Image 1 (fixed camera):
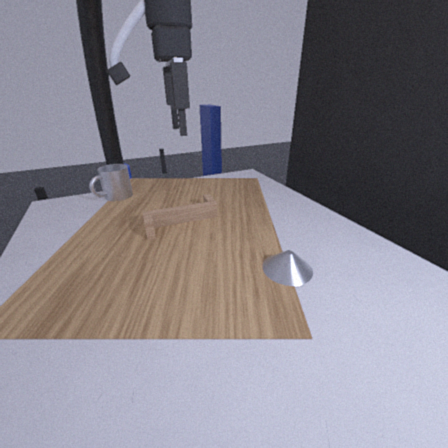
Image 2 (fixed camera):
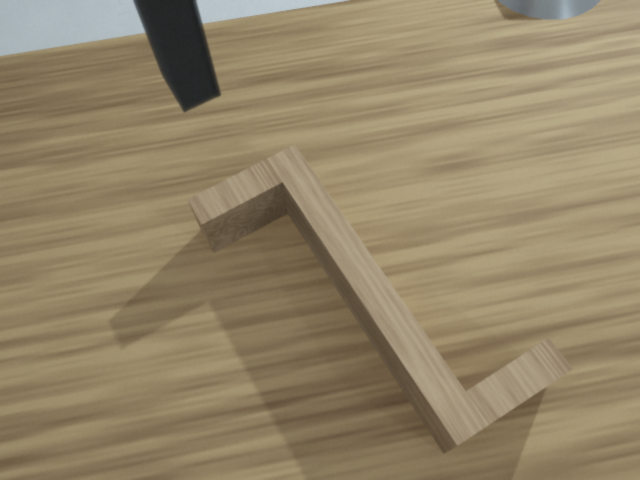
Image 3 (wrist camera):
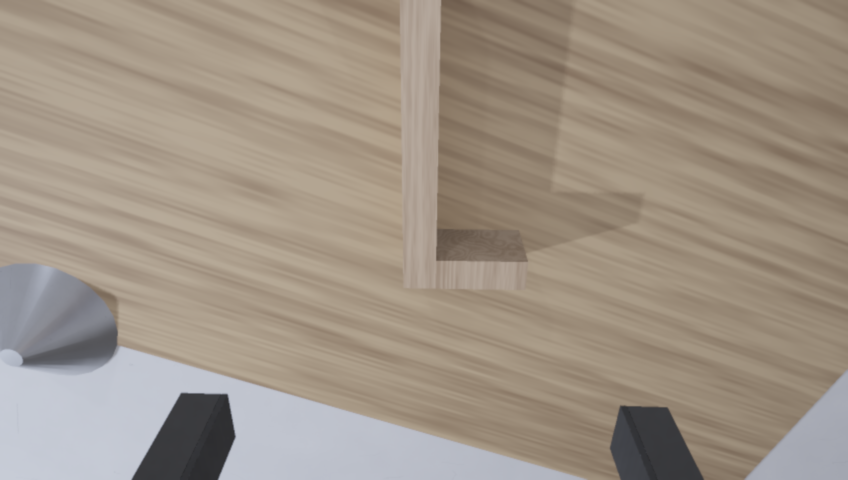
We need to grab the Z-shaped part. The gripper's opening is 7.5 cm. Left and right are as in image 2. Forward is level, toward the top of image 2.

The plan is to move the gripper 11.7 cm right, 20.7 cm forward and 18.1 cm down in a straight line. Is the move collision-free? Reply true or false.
false
